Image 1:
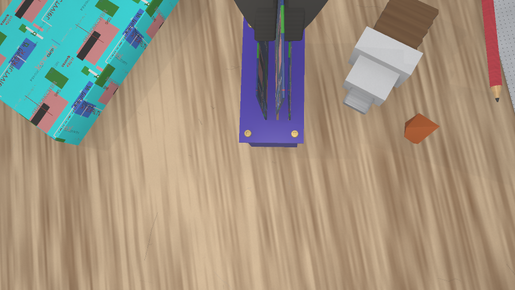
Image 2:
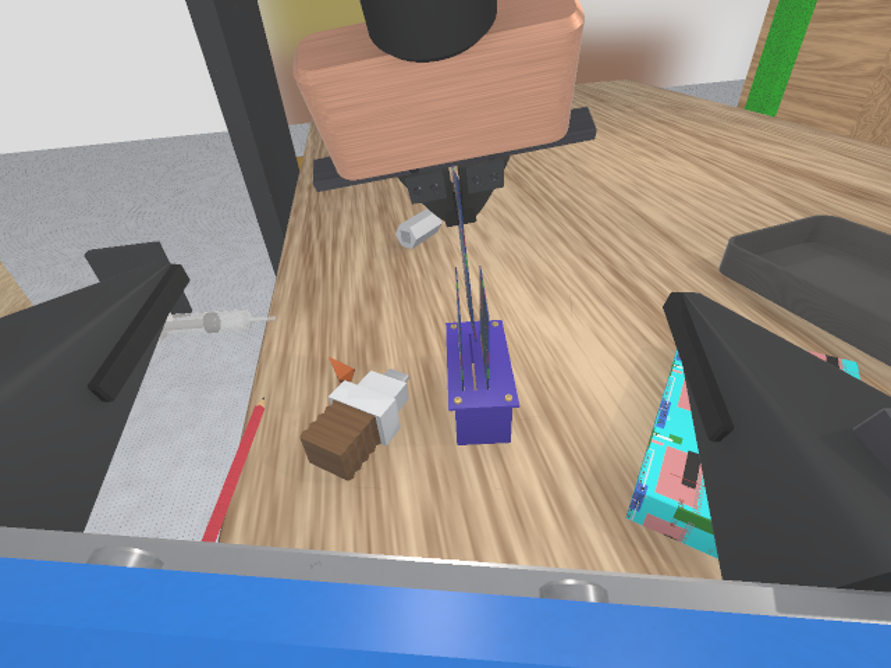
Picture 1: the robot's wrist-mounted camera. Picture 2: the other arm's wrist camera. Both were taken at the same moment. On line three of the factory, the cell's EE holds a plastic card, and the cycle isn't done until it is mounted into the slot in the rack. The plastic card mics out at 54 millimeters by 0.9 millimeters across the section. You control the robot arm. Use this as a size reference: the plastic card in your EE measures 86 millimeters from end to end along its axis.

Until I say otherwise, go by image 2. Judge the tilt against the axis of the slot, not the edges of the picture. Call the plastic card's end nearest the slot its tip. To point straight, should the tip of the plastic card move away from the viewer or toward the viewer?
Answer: away
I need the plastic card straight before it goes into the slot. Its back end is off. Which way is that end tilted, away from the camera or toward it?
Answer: Away from the camera.
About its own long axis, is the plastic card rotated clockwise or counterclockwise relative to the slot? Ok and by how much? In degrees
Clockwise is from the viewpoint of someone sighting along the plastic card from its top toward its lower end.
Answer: 2° counterclockwise
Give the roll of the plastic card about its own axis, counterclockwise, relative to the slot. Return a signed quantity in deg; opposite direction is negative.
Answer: 2
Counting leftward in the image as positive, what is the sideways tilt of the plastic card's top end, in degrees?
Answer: 5°
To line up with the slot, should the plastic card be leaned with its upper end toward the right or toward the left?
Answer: Its upper end should be leaned toward the right.
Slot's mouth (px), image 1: (278, 77)
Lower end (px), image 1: (275, 64)
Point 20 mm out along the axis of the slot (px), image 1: (276, 64)
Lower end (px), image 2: (471, 321)
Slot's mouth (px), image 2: (472, 359)
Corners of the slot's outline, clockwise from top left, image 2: (468, 334), (470, 334), (476, 389), (474, 389)
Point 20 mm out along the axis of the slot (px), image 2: (471, 334)
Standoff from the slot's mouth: 27.8 mm
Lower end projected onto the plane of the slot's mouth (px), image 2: (472, 356)
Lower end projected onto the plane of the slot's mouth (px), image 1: (278, 81)
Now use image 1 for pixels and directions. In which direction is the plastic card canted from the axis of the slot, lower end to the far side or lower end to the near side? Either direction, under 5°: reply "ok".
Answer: Far side
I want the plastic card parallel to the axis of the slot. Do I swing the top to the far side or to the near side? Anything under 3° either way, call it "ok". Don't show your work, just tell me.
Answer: Far side
